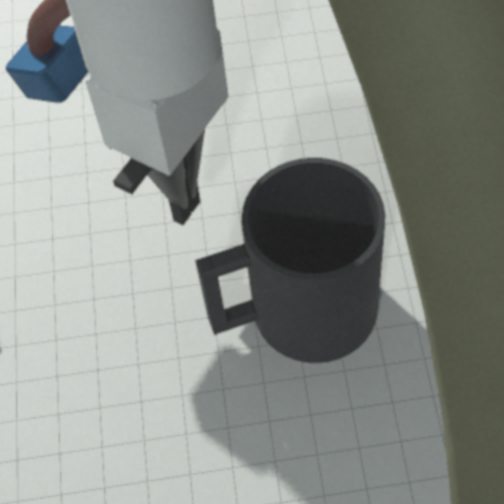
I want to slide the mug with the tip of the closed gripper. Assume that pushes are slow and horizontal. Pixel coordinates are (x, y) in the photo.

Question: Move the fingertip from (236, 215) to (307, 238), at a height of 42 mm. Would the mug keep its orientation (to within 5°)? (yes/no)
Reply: no

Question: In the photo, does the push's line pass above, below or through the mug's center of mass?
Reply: Above it

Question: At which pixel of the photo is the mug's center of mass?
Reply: (304, 273)

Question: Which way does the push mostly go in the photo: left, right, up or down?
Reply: right
